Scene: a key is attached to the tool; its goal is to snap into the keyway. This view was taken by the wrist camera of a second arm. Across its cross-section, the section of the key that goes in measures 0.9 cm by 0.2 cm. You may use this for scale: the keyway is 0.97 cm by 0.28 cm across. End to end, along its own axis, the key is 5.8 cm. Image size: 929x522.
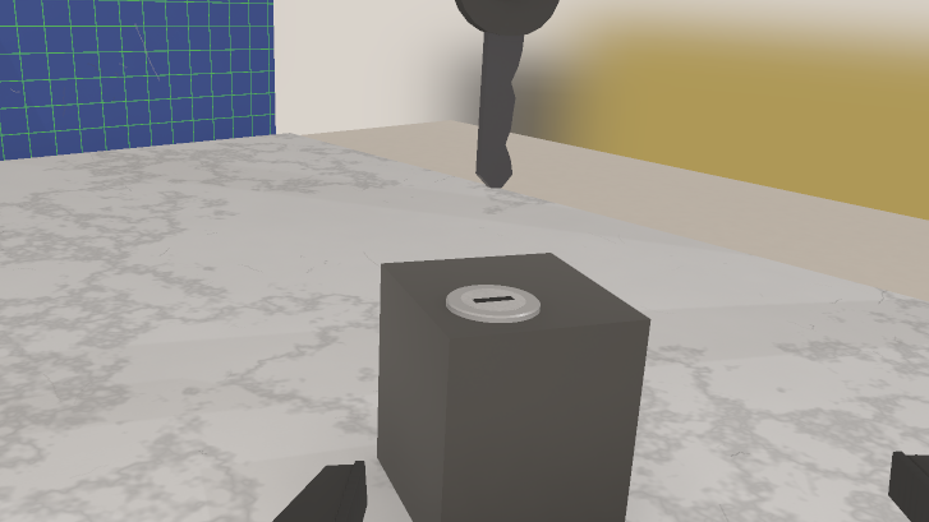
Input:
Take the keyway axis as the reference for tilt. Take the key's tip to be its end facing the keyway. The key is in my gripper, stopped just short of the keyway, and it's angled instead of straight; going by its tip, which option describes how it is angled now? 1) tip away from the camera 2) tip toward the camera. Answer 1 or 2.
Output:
2
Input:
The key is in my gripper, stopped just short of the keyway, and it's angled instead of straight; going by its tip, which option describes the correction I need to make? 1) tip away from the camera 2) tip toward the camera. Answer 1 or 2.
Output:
1
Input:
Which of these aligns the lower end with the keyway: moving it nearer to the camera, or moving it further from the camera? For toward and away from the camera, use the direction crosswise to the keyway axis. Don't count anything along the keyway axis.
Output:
nearer
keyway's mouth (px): (493, 299)
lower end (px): (494, 187)
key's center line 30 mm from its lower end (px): (503, 48)
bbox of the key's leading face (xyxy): [487, 186, 501, 188]
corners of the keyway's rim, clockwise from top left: (471, 299), (510, 295), (515, 299), (475, 303)
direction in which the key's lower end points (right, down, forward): [-0.06, 0.96, 0.28]
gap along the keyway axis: 25.5 mm
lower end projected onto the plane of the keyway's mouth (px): (487, 294)
